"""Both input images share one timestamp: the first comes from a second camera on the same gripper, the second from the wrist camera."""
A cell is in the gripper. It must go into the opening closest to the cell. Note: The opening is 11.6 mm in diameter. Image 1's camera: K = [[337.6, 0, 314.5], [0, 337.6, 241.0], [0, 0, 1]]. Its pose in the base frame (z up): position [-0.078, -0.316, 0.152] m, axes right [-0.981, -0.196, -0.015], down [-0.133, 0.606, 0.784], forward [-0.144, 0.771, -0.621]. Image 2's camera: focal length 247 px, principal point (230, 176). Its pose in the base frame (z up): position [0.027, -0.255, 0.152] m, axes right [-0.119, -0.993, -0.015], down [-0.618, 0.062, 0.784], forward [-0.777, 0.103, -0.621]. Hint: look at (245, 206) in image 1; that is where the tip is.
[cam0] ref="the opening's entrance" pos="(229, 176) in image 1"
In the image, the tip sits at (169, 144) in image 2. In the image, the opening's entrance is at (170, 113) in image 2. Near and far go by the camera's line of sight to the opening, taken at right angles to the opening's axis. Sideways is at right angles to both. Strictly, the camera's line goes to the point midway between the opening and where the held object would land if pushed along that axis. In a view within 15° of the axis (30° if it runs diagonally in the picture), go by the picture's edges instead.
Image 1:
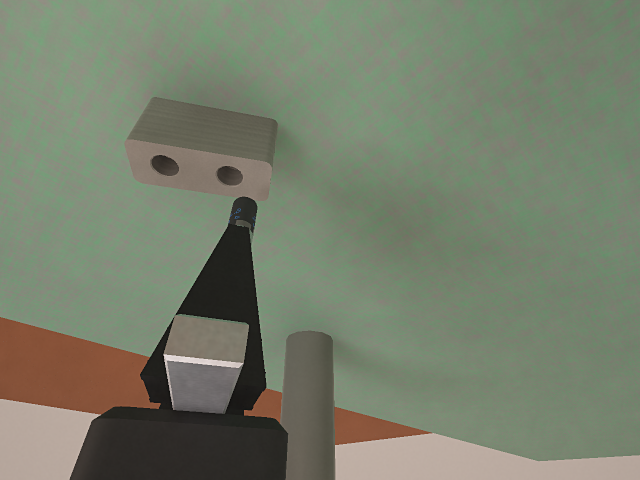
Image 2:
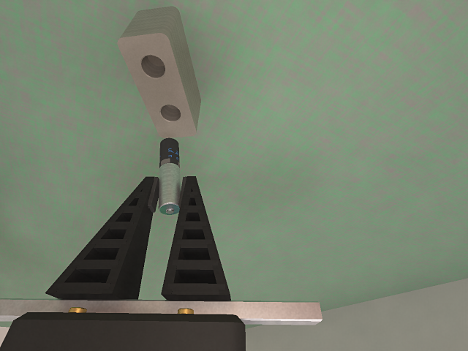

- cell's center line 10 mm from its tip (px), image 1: (242, 220)
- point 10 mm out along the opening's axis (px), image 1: (225, 192)
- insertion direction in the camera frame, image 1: [0.02, -0.78, 0.62]
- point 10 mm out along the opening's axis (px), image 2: (167, 125)
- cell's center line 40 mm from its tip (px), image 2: (170, 202)
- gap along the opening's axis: 16 mm
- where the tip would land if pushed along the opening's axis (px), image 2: (173, 126)
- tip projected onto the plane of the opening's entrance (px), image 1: (250, 181)
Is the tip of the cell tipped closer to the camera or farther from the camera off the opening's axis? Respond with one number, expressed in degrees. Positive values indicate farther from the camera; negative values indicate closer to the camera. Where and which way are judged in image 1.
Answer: 10
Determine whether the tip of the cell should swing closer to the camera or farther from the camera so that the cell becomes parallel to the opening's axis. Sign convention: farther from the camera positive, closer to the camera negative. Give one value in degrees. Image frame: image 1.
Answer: -10
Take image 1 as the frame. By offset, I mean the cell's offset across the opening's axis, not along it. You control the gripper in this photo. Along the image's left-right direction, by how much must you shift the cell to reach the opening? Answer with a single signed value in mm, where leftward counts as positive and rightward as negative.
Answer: +9 mm
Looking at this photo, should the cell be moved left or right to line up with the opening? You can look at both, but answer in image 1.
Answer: It should be moved left.
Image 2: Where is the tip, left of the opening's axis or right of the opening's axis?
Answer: right
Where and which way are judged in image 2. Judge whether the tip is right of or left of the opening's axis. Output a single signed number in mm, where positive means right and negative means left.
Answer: 4
